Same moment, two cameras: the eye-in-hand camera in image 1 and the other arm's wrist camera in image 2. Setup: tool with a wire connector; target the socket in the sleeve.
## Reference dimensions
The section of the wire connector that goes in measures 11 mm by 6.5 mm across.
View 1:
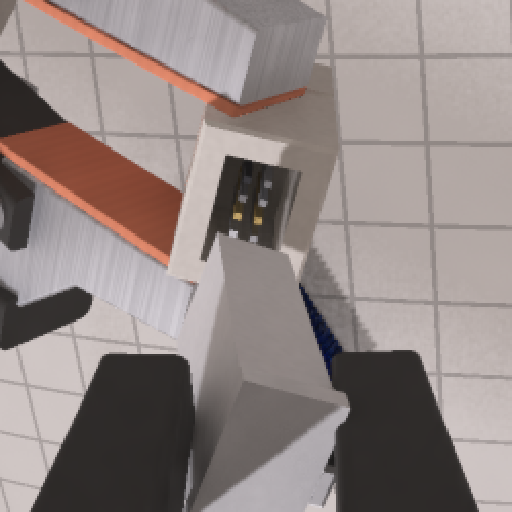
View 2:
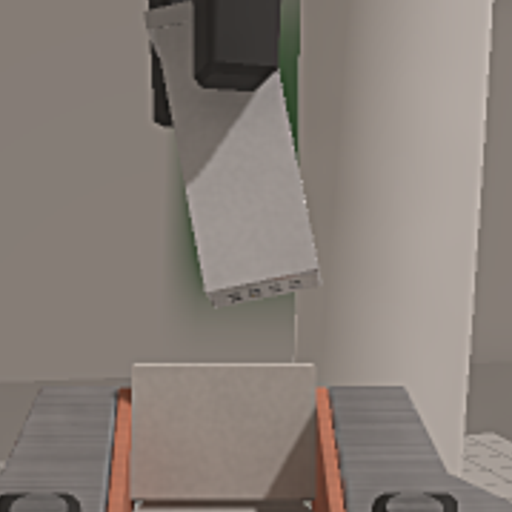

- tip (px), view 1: (231, 296)
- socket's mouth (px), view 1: (249, 217)
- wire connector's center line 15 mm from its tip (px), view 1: (245, 374)
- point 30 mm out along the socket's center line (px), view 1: (233, 422)
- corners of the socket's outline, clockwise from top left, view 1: (226, 154), (302, 171), (272, 276), (199, 260)
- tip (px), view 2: (265, 290)
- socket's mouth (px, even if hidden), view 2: (222, 369)
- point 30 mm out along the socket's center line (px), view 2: (222, 66)
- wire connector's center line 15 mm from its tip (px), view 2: (236, 145)
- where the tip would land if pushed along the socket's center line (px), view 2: (265, 369)
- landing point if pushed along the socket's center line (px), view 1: (236, 253)

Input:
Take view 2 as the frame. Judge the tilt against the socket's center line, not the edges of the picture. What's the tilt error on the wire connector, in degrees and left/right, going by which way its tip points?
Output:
11° right

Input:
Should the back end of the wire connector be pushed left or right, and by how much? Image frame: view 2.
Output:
Right, 11°

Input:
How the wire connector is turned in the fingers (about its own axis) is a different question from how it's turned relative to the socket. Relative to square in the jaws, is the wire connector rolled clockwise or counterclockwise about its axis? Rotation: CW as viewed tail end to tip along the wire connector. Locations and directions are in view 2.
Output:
clockwise

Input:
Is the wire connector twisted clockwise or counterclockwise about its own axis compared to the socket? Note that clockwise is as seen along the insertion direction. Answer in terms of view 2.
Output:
clockwise

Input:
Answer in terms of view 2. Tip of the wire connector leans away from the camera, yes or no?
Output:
No
